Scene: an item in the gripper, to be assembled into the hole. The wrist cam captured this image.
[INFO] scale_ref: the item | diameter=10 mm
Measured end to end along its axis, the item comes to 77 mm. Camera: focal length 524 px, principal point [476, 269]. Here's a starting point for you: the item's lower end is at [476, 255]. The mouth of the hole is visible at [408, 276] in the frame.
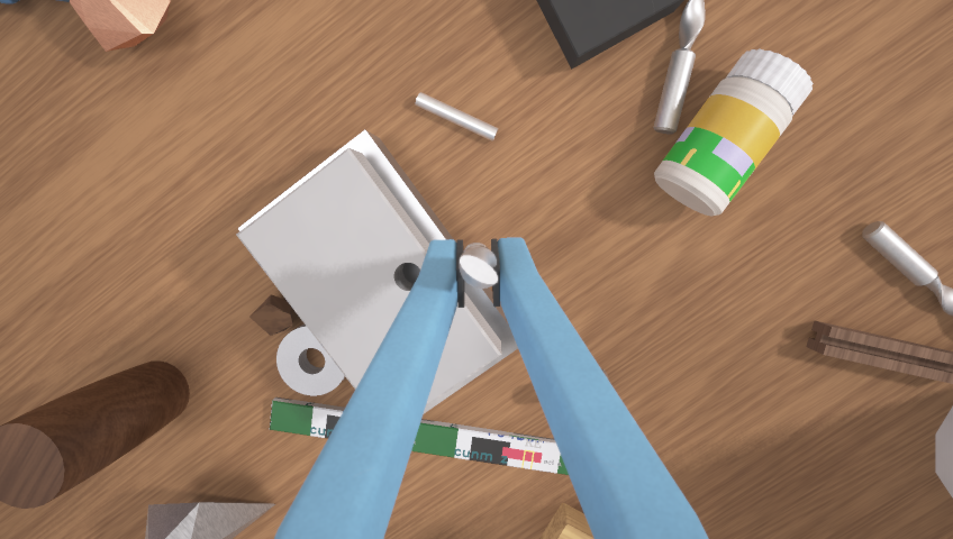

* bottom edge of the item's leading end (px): [476, 266]
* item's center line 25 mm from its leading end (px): [476, 258]
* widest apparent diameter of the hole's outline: 29 px
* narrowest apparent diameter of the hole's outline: 28 px
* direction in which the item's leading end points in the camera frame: [-0.01, -0.07, 1.00]
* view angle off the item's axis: 2 deg
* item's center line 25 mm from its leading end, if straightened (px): [473, 262]
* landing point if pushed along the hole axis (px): [476, 254]
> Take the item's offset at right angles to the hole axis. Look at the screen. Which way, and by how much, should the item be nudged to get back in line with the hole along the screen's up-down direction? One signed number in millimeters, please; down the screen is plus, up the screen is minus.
+8.7 mm
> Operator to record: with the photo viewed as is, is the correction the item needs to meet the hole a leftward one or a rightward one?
Leftward
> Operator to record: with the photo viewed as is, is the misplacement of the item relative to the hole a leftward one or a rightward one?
Rightward
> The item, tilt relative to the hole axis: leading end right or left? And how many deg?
left, 3 deg
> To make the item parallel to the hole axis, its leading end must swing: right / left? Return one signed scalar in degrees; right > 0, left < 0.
3
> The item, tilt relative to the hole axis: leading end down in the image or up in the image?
down
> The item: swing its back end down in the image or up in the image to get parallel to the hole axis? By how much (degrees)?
down, 3 deg
